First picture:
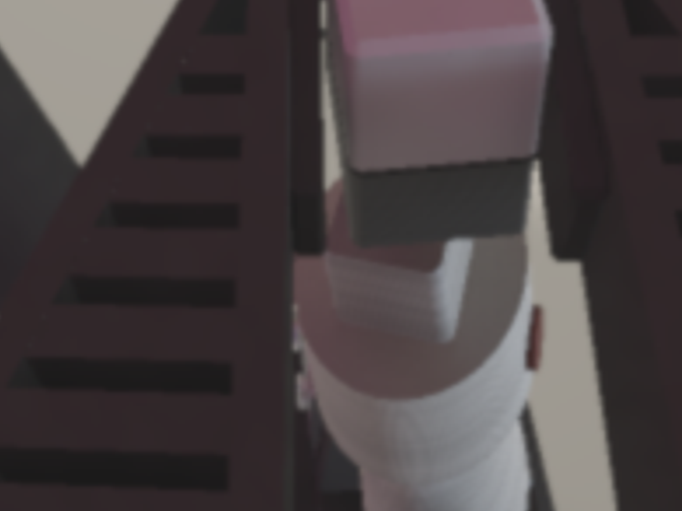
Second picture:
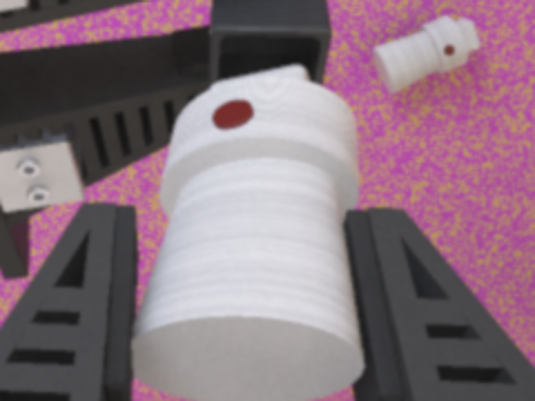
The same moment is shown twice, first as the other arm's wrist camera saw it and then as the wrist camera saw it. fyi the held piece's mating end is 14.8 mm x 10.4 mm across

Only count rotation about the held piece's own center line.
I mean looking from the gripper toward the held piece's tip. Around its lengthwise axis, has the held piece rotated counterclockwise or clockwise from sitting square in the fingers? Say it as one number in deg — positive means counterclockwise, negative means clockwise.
21
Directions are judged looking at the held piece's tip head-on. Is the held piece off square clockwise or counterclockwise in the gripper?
clockwise
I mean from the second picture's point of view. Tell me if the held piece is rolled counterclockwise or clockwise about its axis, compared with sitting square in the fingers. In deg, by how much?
counterclockwise, 21°
